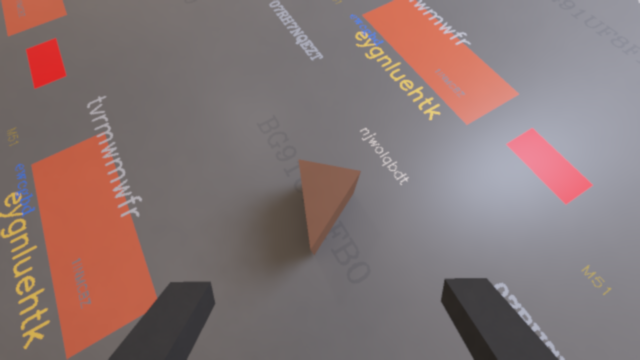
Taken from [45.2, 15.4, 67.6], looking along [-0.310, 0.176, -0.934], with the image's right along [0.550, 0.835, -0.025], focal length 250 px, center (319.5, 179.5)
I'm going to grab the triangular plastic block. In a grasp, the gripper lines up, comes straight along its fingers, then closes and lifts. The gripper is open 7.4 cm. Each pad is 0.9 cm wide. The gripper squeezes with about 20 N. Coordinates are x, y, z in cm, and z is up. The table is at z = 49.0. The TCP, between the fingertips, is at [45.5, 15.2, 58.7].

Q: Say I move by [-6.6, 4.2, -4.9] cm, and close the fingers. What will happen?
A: The fingers miss it, and close on air.

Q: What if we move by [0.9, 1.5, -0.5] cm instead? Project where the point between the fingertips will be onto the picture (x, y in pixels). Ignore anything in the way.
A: [377, 285]

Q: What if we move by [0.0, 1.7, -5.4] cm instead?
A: [352, 264]
